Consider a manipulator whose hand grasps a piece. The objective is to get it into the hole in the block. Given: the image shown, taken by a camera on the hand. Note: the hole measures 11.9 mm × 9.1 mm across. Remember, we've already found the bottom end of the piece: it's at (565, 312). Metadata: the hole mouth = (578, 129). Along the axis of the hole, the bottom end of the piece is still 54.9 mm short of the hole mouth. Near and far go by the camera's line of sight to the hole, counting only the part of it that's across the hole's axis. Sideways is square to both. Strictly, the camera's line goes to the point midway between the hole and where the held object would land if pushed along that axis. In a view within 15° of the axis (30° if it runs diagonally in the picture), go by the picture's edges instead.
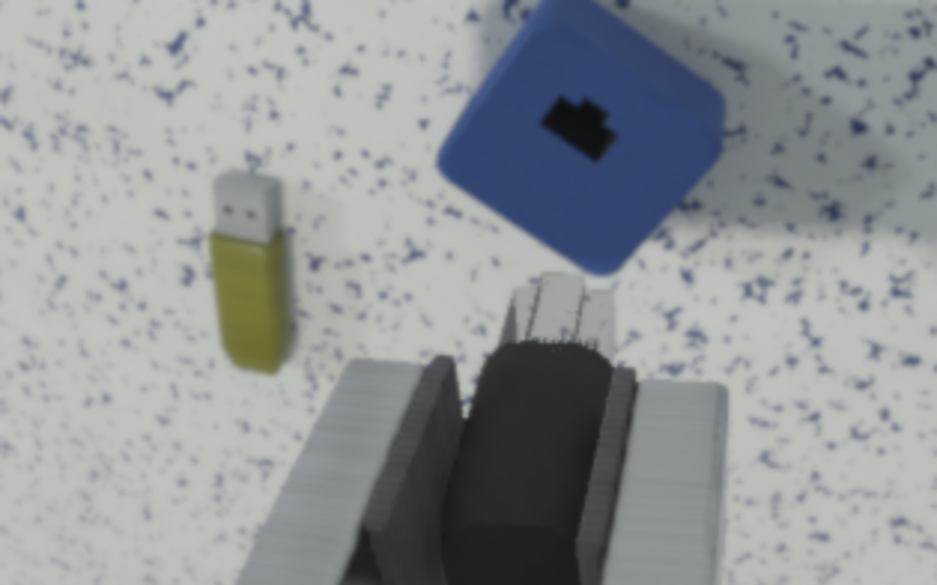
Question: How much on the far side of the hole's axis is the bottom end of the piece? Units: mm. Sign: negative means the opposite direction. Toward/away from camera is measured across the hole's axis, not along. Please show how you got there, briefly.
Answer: Tip at (565, 312), hole at (578, 129)
Gap along the axis ≈ 54.9 mm
Pushed straight in, it lands at (627, 105)
Its miss has a component of 38.3 px toward the camera
Scale that way ≈ 5.52 px/mm
Offset = 38.3 / 5.52 = 6.9 mm
Answer: -6.9
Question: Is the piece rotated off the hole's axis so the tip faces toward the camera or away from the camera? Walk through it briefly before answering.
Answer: If it were straight, the piece would be seen about 38° from end-on
It's seen about 33° from end-on
Its tail end leans 38 - 33 = 5° toward the camera, so its tip points away from the camera
Answer: away
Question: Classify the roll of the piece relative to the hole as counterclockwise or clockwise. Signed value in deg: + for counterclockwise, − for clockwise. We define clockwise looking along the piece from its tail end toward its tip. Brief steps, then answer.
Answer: Across its tip, its midline runs from (516, 311) to (615, 313)
Matched to the hole, that would run from (523, 286) to (607, 338)
So it's rolled about 37° counterclockwise
Answer: 37
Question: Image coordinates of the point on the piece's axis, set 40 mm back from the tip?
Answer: (518, 564)
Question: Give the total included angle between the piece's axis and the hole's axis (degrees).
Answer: 6 degrees
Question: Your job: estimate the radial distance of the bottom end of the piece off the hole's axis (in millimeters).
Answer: 9.2 mm
